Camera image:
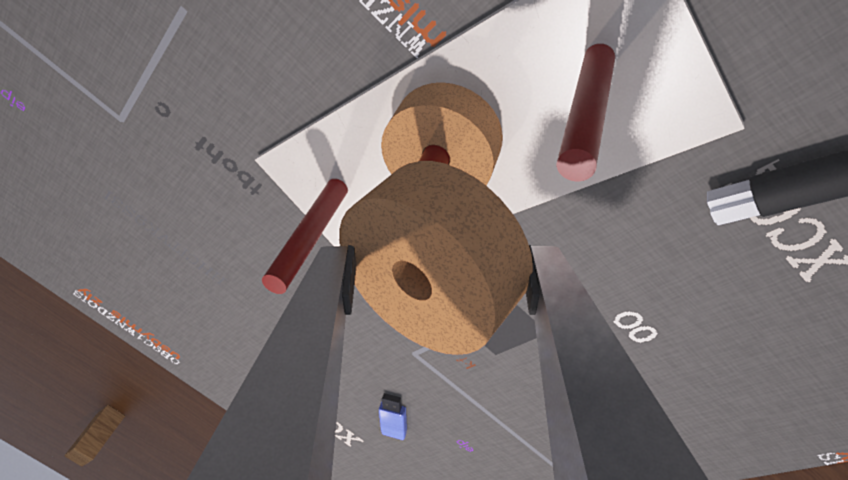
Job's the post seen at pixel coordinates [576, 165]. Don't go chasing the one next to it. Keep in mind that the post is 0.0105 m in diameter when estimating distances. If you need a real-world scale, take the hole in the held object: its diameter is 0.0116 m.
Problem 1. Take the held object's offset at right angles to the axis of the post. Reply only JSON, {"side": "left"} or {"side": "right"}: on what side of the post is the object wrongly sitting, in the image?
{"side": "left"}

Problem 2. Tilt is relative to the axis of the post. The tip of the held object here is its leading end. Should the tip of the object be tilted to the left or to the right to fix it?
The tip should be tilted to the left.

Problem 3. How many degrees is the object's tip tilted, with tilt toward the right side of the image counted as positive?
18°

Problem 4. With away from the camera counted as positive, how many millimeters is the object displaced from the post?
11 mm

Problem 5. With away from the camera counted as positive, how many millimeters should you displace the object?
-11 mm
